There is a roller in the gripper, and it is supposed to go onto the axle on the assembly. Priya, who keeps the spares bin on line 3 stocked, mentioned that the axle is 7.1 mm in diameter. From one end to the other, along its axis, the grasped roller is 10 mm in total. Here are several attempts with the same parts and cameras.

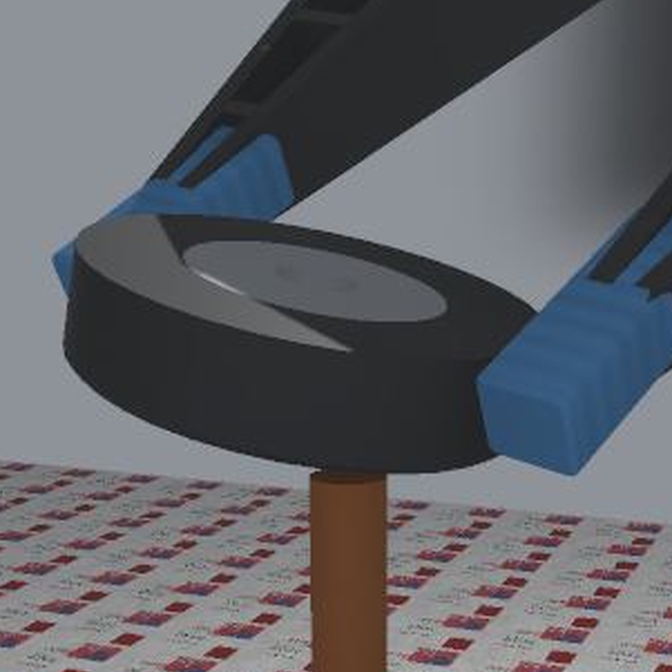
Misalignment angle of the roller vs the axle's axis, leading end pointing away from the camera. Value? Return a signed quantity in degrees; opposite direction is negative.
9

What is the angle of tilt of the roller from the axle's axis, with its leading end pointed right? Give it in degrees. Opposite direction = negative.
-11

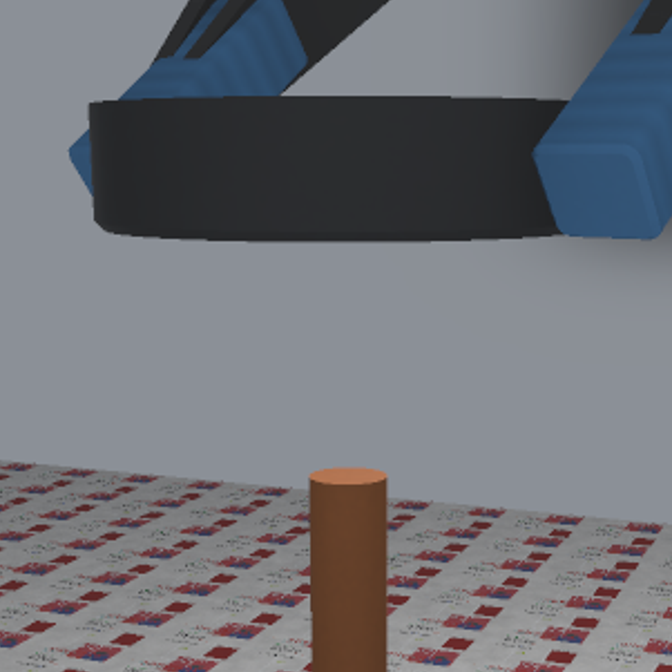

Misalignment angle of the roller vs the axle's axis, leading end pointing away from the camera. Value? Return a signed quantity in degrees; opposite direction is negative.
0

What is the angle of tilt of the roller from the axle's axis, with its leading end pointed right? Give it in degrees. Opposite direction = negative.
0

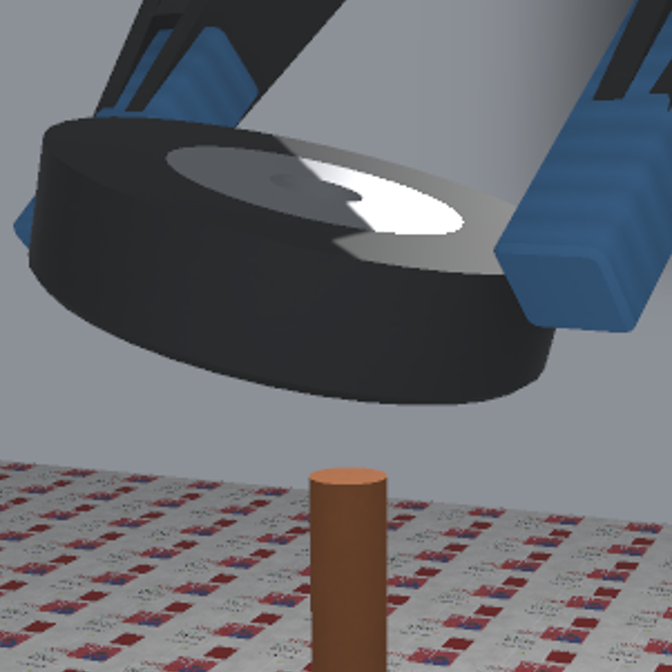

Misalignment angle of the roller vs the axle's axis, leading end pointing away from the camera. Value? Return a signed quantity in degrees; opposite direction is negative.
10

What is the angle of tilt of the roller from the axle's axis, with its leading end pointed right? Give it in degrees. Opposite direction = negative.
-12

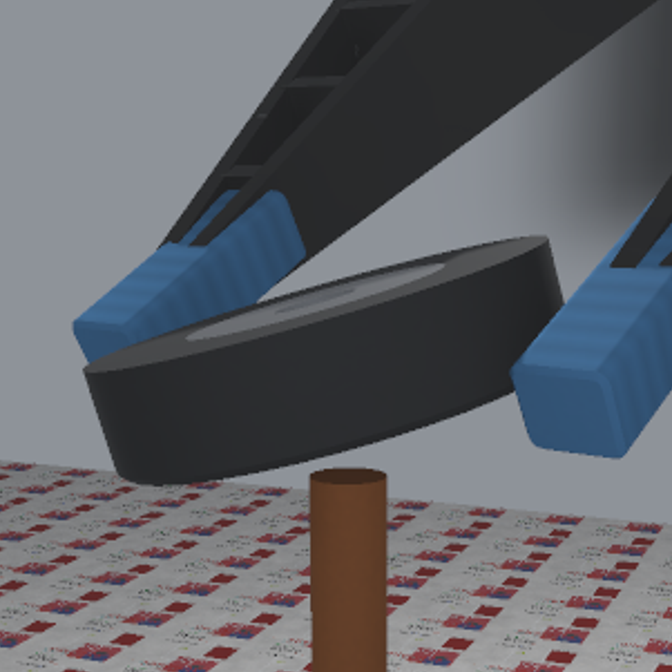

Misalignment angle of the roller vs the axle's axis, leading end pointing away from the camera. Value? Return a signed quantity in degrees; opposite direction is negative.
-1

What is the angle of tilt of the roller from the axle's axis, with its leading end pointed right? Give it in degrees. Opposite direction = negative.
15
